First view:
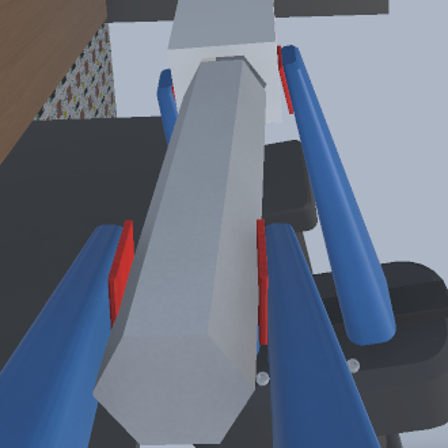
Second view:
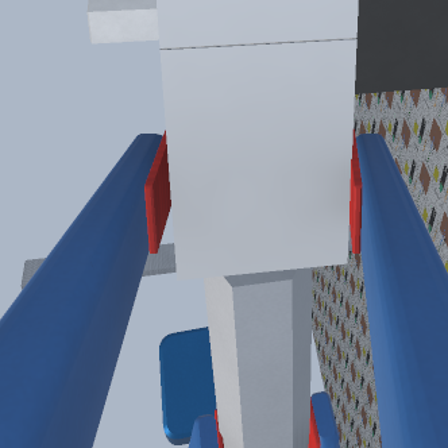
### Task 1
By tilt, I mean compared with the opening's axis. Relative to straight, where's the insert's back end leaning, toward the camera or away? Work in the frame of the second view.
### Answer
It's leaning away from the camera.
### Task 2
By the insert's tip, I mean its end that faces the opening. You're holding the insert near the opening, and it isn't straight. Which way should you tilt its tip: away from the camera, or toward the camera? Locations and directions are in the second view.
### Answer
away
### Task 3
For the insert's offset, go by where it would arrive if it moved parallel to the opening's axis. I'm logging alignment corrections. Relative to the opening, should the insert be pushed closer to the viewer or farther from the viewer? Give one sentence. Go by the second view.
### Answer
It should be pushed closer to the viewer.
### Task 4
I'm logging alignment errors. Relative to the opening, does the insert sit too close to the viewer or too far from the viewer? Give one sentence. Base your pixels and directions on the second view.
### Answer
It sits too far from the viewer.
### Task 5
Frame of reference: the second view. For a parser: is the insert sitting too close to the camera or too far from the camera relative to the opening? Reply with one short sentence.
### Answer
It is too far from the camera.
